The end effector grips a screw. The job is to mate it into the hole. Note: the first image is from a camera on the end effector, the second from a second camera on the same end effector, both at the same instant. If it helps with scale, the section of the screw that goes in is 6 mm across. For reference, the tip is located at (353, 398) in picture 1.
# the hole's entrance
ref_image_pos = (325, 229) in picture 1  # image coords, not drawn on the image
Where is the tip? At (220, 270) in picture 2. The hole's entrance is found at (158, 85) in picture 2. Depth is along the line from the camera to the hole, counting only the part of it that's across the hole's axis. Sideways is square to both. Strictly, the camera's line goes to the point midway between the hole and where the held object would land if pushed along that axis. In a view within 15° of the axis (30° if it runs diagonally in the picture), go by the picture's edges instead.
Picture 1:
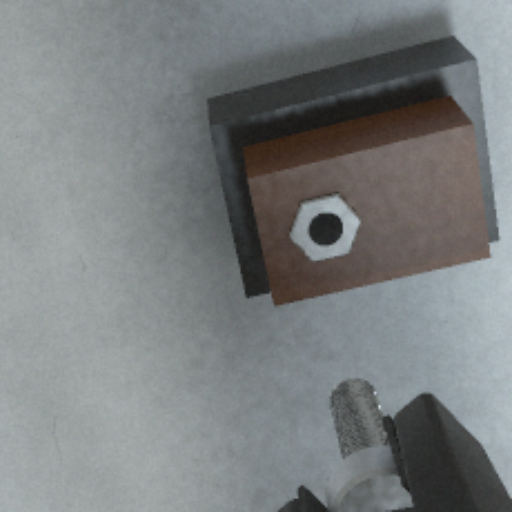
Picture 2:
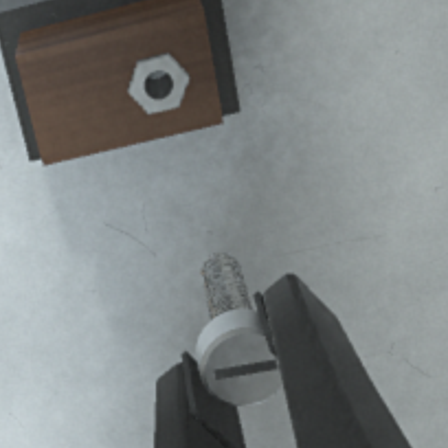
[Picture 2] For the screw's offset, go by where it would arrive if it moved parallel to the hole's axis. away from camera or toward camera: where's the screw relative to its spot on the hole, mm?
away from camera, 6.0 mm
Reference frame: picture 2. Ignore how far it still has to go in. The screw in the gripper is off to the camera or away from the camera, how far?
Away from the camera, 6.0 mm.
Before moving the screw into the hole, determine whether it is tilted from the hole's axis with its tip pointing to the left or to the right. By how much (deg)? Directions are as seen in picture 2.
0°
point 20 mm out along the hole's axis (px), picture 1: (336, 263)
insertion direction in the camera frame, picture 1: [0.07, -0.48, 0.87]
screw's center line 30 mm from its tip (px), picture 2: (244, 362)
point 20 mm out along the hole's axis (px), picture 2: (164, 110)
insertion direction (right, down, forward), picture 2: [0.07, -0.48, 0.87]
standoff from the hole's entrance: 89.1 mm
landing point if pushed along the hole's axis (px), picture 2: (179, 107)
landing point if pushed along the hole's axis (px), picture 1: (301, 203)
